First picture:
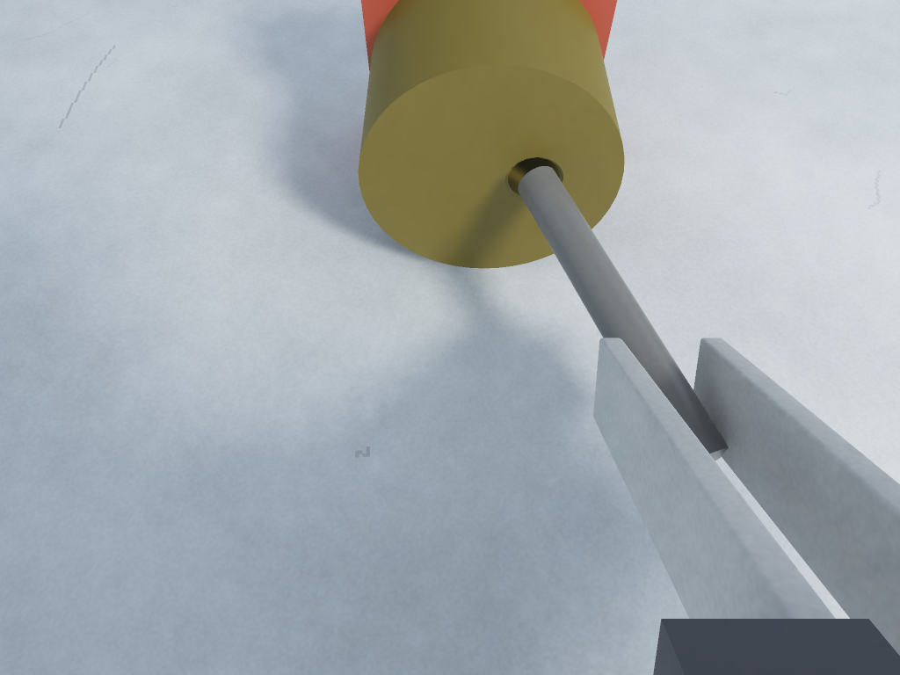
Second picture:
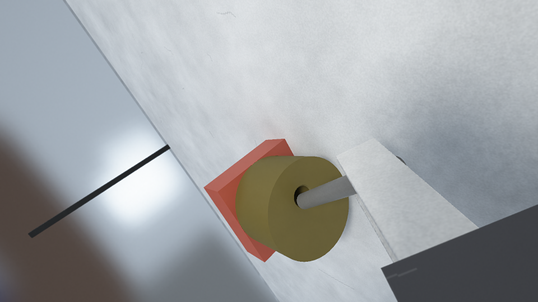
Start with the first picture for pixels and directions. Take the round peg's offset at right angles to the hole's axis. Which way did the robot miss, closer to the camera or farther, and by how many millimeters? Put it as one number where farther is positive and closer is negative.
-3 mm
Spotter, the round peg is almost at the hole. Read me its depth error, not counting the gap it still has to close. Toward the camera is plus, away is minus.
+3 mm
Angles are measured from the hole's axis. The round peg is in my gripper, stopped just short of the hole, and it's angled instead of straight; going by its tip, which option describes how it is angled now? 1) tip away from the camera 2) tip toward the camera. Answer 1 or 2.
2
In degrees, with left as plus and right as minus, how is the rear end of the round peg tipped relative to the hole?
-20°
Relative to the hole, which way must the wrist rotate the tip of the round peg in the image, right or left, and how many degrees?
Right, 20 degrees
